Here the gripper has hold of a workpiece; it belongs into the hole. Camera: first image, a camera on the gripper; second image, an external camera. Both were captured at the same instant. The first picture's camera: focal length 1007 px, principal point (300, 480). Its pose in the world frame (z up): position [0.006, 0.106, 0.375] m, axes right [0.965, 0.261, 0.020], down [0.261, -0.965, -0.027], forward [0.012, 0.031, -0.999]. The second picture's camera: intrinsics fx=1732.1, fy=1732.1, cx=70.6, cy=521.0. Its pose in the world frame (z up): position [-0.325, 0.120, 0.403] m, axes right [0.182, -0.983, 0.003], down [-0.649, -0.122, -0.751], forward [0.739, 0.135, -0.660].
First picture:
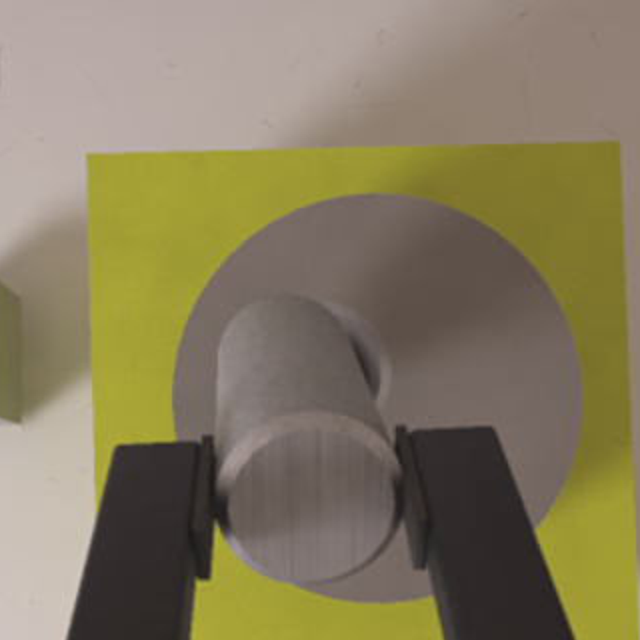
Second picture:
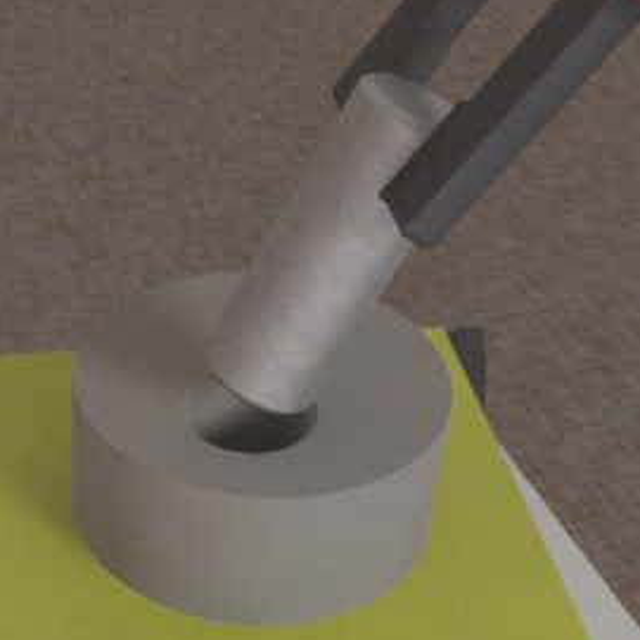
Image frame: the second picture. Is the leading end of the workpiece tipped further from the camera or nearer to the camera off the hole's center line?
nearer
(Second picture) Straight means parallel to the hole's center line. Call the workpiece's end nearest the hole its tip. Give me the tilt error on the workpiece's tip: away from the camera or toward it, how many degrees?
Toward the camera, 9°
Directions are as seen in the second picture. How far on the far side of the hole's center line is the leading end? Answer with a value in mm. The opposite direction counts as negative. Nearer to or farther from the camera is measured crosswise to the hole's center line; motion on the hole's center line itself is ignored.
-7.7
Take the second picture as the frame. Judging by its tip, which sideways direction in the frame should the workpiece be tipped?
Right
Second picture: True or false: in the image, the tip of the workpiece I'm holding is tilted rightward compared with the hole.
False
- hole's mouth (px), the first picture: (317, 373)
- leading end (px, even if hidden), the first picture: (284, 357)
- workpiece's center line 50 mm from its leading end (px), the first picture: (300, 445)
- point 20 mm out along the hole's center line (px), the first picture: (321, 360)
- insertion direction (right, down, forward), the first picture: [-0.02, 0.03, 1.00]
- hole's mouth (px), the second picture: (248, 410)
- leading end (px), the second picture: (252, 380)
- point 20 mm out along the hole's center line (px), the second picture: (254, 341)
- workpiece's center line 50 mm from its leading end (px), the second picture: (363, 200)
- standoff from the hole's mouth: 14.6 mm
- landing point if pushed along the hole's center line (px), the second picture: (247, 430)
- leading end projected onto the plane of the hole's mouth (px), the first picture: (284, 367)
